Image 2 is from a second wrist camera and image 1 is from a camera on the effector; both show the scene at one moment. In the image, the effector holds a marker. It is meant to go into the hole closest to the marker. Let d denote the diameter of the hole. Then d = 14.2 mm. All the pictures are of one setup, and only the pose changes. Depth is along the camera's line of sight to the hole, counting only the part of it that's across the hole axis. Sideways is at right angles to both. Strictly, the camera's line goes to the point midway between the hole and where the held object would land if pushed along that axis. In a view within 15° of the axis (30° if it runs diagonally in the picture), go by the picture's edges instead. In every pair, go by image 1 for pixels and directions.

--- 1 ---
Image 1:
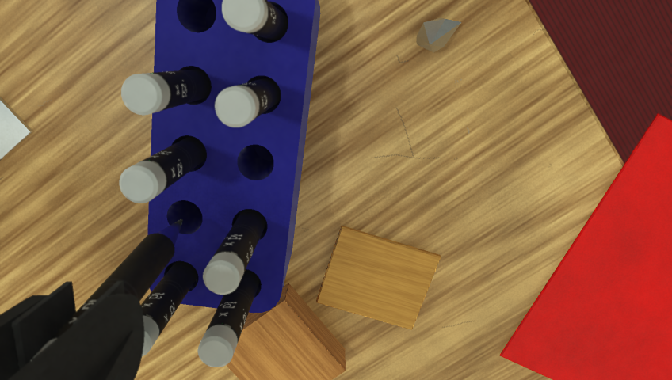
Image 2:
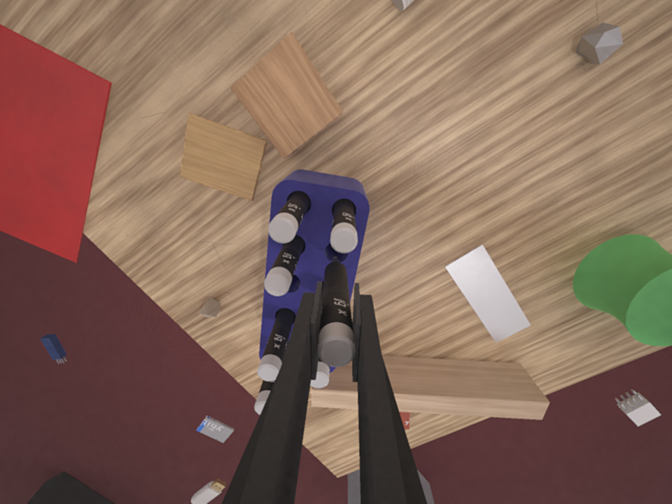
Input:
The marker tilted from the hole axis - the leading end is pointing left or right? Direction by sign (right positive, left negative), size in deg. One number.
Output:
2

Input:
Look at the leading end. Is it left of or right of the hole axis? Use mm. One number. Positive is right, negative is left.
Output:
1

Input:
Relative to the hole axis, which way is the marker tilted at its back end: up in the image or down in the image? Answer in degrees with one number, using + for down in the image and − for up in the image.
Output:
5
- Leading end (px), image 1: x=181, y=220
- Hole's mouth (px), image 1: x=184, y=217
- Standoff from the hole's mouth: 6 mm

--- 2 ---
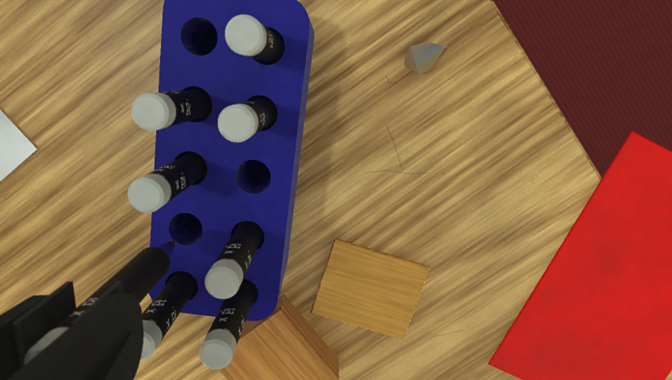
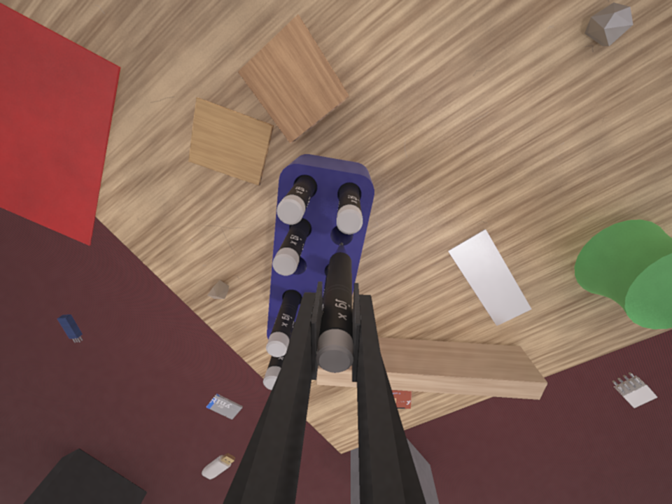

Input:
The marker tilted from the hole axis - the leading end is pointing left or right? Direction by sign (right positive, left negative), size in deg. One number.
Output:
0

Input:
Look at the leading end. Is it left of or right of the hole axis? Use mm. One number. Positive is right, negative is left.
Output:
0

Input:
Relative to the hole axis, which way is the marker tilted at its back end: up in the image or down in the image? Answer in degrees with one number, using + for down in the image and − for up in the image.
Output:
0
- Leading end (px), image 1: x=175, y=240
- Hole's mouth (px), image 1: x=185, y=229
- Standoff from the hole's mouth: 14 mm

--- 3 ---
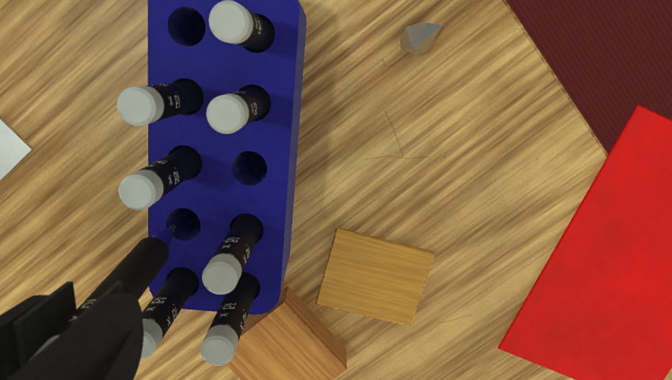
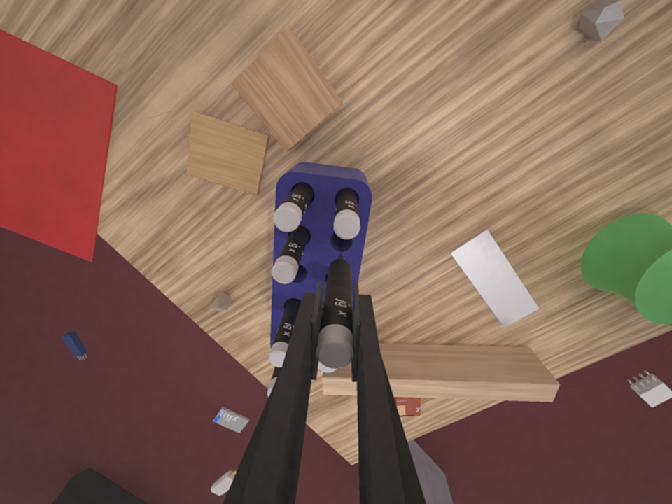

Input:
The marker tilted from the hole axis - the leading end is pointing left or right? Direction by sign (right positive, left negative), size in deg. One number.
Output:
0

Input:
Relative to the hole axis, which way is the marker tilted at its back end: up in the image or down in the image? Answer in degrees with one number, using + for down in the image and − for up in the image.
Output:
4
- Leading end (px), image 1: x=174, y=226
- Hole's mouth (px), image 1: x=183, y=224
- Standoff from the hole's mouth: 12 mm

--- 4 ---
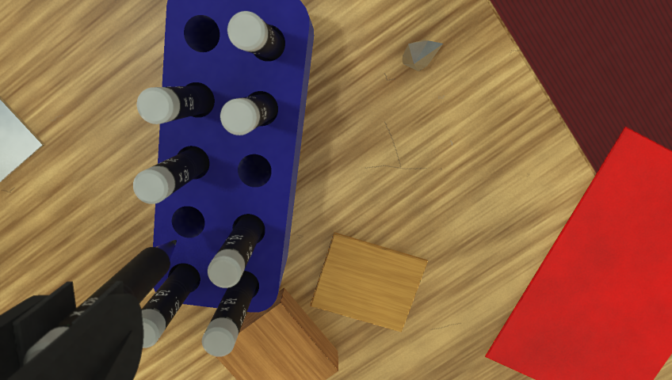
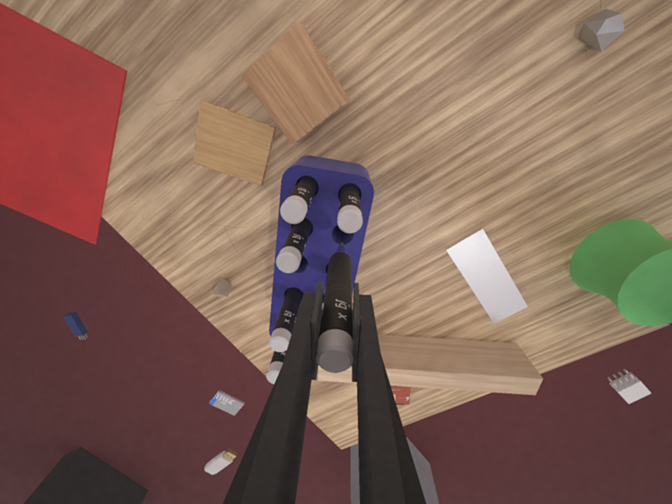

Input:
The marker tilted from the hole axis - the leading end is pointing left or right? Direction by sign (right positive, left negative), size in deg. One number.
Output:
0

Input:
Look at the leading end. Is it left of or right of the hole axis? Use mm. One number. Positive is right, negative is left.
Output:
0

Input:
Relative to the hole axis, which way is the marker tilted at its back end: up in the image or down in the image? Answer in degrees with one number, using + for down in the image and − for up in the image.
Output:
0
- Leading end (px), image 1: x=175, y=241
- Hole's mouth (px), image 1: x=188, y=222
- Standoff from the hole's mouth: 19 mm

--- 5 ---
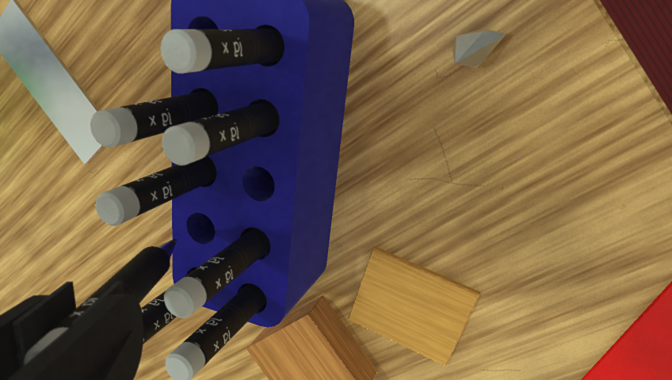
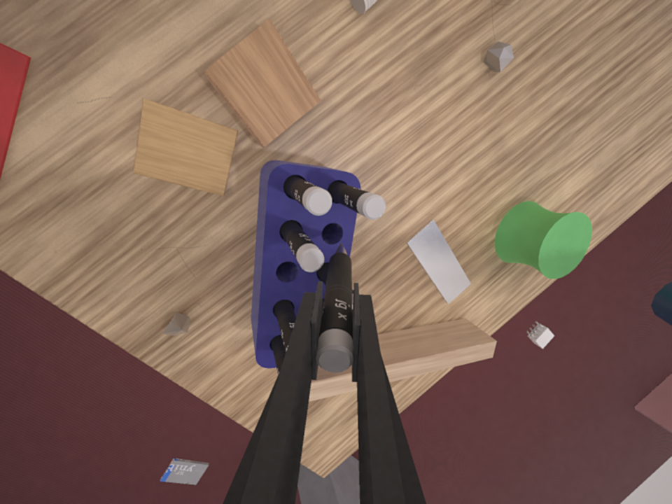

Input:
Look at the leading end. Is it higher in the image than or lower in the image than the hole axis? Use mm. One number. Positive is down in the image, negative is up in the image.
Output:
-1

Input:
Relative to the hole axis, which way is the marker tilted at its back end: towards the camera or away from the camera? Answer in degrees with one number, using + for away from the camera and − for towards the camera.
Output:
-21
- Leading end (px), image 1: x=175, y=240
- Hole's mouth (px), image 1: x=200, y=228
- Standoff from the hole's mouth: 17 mm
